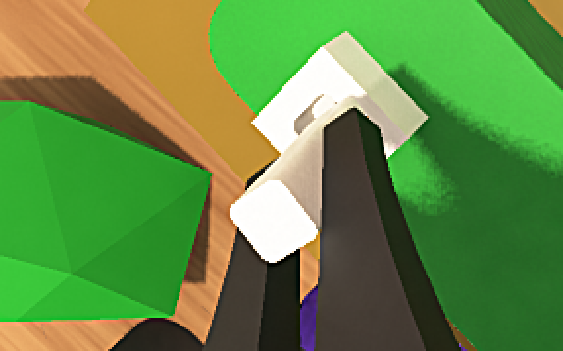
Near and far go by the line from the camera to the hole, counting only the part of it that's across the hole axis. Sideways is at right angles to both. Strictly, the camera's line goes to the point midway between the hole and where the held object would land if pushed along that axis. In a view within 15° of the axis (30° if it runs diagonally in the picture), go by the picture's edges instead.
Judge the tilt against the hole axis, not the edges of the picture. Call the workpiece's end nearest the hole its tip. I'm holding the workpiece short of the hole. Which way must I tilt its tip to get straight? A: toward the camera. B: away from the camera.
A
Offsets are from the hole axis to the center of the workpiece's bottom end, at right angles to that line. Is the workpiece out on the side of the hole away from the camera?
No
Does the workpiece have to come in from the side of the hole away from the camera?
No
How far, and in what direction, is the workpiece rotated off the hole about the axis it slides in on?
9.4 degrees clockwise
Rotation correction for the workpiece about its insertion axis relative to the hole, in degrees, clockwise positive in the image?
-9.4
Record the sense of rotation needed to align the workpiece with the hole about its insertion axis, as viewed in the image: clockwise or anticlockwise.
anticlockwise
